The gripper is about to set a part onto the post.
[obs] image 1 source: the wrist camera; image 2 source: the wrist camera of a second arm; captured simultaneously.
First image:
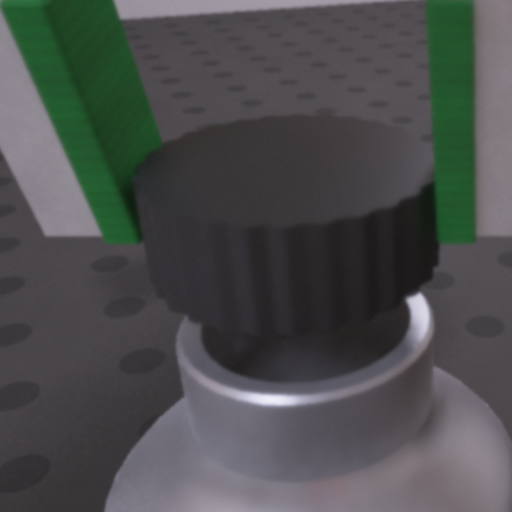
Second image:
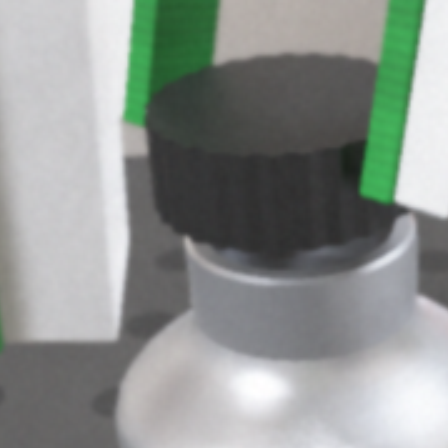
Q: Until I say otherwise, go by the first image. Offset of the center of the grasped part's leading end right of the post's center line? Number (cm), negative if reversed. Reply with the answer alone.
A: 0.0

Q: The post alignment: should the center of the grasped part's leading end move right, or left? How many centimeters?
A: 0.0 cm

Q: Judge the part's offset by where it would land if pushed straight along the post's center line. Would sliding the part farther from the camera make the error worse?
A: Yes

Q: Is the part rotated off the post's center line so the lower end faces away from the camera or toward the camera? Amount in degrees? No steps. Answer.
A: 0°
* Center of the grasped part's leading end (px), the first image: (300, 255)
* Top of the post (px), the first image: (308, 318)
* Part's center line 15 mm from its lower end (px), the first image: (293, 164)
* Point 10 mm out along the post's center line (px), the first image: (304, 261)
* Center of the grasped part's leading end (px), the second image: (287, 191)
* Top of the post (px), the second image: (299, 225)
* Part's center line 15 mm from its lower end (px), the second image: (281, 103)
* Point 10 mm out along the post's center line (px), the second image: (296, 170)
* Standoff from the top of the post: 0.8 cm
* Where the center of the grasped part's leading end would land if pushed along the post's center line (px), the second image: (290, 238)
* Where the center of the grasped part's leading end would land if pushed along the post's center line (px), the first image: (304, 302)

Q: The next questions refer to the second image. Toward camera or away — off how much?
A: 4 mm toward the camera.
